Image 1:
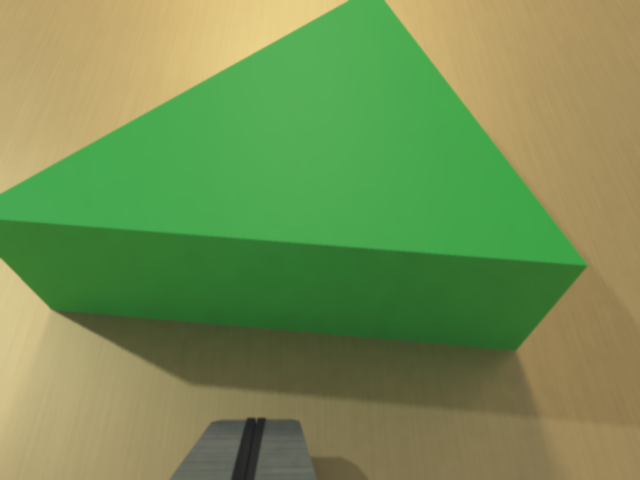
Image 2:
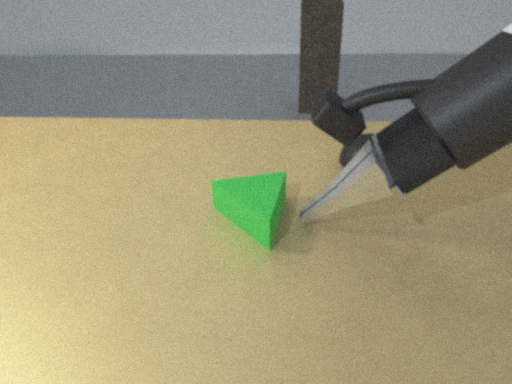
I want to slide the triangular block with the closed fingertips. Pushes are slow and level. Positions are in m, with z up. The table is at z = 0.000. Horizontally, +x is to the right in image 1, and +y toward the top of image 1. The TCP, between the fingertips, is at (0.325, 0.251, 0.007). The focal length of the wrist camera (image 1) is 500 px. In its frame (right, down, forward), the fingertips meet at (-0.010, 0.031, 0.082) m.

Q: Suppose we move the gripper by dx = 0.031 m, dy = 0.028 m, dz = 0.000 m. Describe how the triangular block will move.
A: It slides, and turns counterclockwise by about 15° (seen from above).

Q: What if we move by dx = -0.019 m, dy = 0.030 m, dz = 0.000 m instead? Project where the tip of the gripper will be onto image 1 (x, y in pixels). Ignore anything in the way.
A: (171, 272)
